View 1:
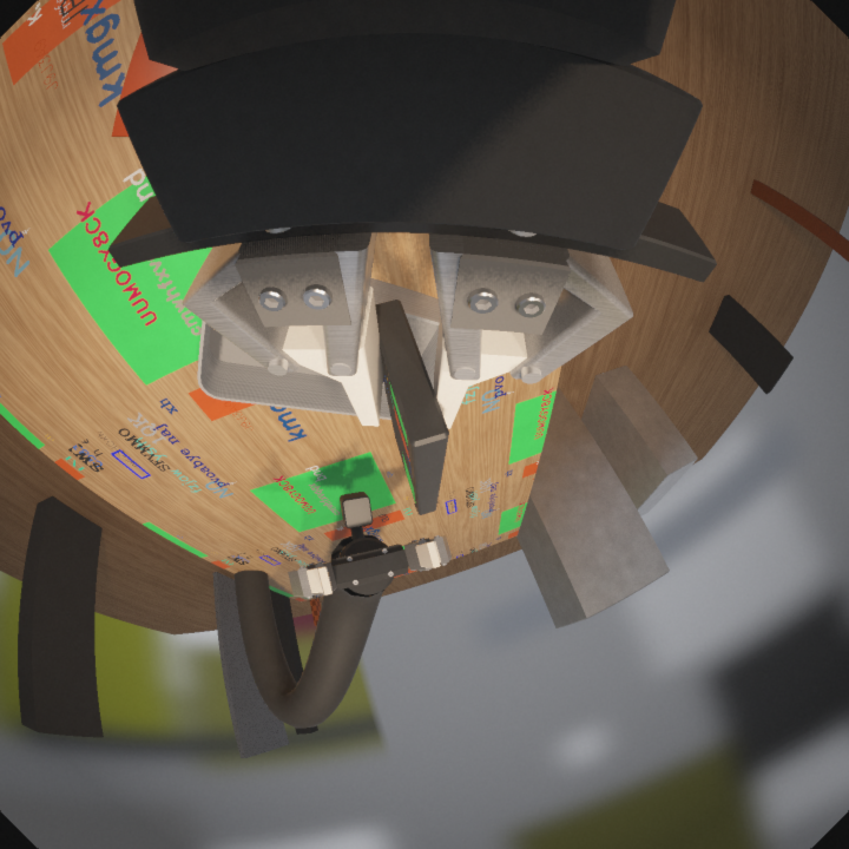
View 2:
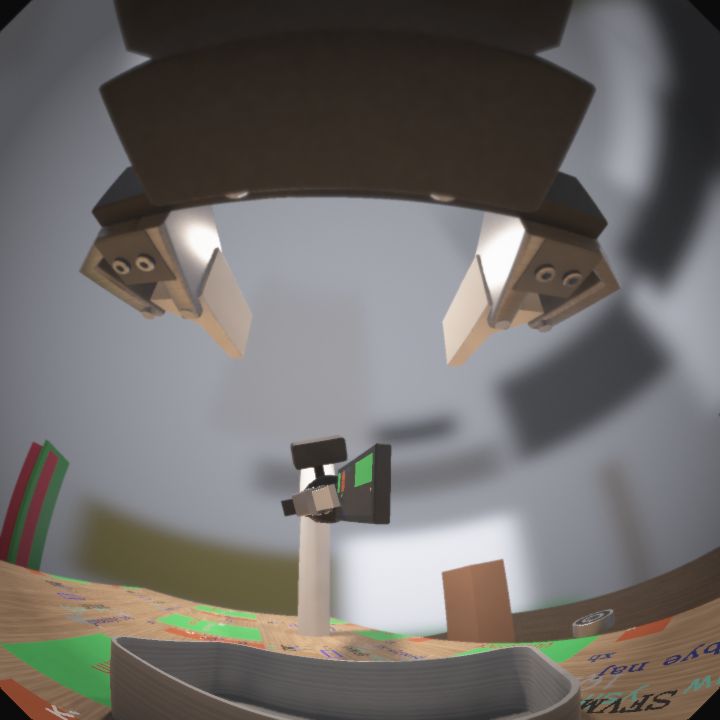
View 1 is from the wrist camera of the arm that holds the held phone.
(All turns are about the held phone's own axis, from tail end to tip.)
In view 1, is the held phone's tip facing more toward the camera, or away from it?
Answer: away
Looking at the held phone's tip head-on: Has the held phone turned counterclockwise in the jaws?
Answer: no
